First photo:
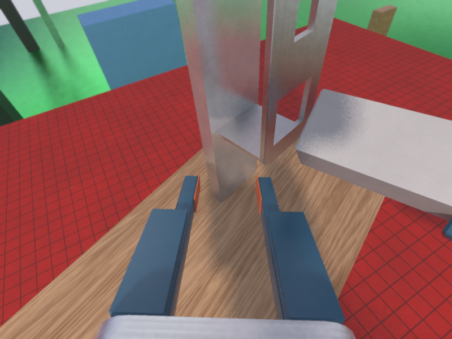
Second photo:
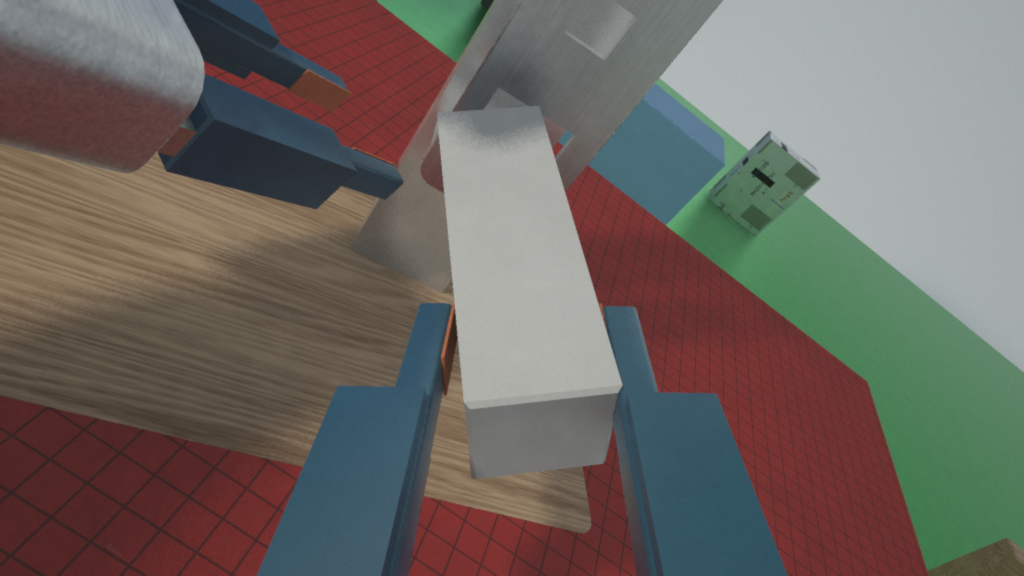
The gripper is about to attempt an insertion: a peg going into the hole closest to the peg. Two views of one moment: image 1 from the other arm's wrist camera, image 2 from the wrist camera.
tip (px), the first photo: (309, 129)
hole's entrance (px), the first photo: (292, 112)
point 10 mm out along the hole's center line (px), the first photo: (304, 117)
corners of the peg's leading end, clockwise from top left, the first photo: (320, 91), (321, 115), (299, 161), (294, 147)
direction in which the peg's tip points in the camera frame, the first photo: [-0.83, -0.38, 0.41]
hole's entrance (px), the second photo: (512, 147)
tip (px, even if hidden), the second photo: (489, 150)
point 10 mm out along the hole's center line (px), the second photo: (511, 159)
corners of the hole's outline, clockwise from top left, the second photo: (498, 87), (575, 135), (525, 200), (451, 158)
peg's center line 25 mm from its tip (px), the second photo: (496, 191)
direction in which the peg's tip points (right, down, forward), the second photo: [-0.13, -0.73, 0.67]
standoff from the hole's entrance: 21 mm
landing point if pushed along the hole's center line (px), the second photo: (492, 126)
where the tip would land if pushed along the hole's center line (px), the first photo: (281, 116)

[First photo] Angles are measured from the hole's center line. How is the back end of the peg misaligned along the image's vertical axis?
Tilted up

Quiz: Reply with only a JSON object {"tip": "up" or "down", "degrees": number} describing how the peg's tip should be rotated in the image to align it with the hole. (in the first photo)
{"tip": "up", "degrees": 7}

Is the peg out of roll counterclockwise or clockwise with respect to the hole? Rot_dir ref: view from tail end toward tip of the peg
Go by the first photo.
counterclockwise

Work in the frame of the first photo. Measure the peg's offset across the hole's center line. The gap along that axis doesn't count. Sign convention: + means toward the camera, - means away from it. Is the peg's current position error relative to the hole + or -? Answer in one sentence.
The error is +.

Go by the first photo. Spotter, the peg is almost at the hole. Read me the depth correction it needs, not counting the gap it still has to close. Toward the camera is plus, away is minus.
-11 mm

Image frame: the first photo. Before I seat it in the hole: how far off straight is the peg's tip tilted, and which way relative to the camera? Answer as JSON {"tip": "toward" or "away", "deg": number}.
{"tip": "toward", "deg": 9}

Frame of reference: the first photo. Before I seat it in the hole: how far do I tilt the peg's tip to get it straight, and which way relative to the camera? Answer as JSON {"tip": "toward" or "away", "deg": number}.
{"tip": "away", "deg": 9}

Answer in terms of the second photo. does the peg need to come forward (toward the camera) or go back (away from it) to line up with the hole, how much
back, 9 mm
